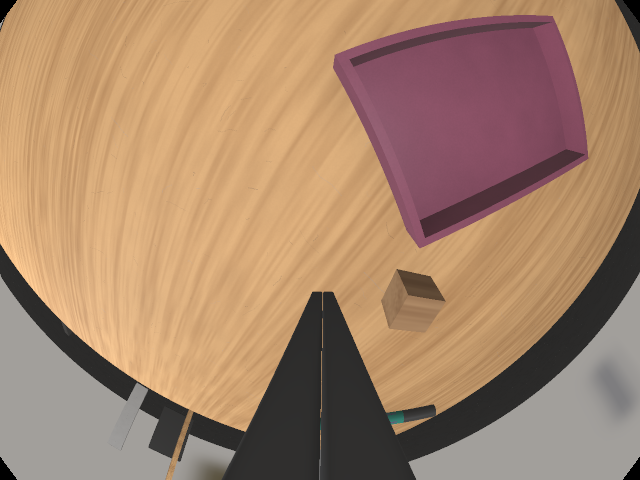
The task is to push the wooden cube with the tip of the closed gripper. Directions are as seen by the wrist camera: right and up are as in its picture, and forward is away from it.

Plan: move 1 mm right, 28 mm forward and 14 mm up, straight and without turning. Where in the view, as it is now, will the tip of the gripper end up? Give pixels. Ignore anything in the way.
(323, 268)

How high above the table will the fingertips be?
-11 mm

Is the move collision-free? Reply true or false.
false
